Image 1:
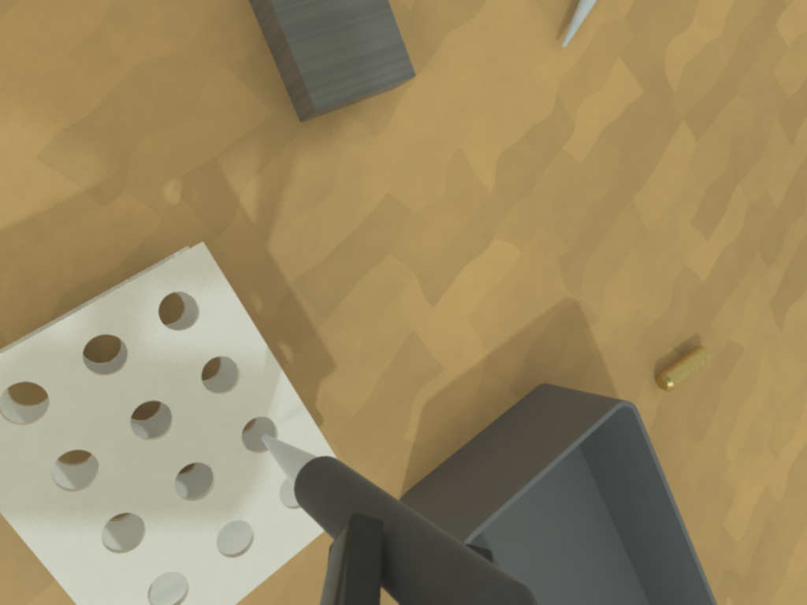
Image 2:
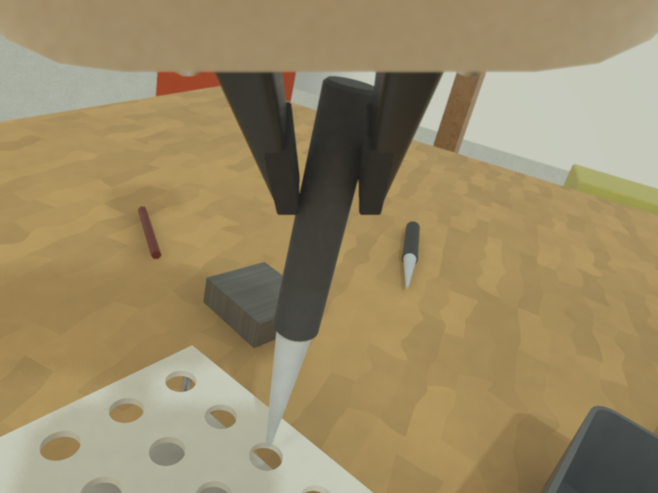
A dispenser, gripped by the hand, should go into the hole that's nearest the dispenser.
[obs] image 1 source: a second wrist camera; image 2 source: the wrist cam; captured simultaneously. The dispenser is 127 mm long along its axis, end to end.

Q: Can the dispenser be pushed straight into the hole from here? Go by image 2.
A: Yes. It's lined up and straight, so guide it straight in.
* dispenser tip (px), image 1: [264, 438]
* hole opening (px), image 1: [260, 435]
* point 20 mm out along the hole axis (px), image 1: [277, 449]
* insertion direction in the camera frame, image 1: [-0.47, -0.03, 0.88]
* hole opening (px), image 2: [266, 456]
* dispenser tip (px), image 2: [268, 444]
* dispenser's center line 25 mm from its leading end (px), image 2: [280, 392]
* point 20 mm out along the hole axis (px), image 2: [275, 416]
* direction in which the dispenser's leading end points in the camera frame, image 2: [-0.21, 0.87, 0.44]
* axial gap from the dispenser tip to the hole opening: 5.8 mm
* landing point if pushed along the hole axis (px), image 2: [265, 455]
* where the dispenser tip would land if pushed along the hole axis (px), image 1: [260, 434]
